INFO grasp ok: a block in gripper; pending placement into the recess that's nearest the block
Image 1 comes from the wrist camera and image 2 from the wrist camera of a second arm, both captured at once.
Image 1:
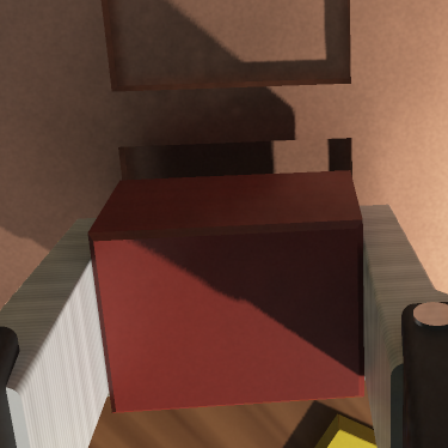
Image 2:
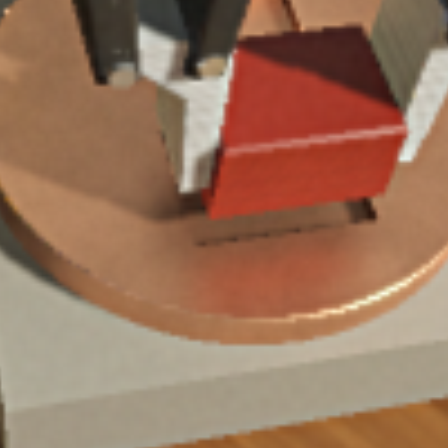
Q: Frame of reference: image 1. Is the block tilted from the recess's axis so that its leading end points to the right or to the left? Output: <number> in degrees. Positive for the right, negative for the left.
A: 0
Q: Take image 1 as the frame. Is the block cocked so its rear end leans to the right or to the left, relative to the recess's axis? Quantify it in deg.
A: 0°
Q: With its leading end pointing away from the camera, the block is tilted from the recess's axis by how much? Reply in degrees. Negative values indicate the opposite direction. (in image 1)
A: 0
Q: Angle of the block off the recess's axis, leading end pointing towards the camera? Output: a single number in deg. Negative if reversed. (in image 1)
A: 0
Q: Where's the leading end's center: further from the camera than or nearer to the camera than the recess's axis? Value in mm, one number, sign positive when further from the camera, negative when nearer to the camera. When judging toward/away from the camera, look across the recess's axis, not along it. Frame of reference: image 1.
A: 1.2
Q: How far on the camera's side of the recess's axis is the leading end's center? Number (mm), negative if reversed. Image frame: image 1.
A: -1.2
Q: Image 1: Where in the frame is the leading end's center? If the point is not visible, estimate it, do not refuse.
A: [241, 253]
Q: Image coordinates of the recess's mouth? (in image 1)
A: [241, 226]
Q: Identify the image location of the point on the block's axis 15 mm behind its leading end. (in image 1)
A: [236, 300]
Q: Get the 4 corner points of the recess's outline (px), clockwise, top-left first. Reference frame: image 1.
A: [118, 147], [351, 137], [354, 299], [137, 311]
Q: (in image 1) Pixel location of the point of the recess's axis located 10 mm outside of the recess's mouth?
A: [238, 252]
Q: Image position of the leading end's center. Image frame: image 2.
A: [277, 154]
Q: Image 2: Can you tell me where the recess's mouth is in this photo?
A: [267, 174]
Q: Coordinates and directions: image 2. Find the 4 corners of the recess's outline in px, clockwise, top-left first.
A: [159, 129], [333, 107], [379, 220], [195, 246]
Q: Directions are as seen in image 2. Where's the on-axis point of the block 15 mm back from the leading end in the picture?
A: [290, 104]
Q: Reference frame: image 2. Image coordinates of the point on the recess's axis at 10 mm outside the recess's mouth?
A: [275, 142]
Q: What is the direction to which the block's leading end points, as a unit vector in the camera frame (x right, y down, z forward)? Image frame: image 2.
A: [-0.08, 0.53, 0.84]
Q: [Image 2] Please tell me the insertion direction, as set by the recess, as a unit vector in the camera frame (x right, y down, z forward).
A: [-0.08, 0.53, 0.84]
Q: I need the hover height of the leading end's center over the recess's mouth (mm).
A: 7.6
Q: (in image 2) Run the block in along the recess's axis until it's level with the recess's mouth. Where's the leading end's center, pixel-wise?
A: [270, 178]
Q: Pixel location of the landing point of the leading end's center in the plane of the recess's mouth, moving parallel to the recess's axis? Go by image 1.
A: [244, 233]
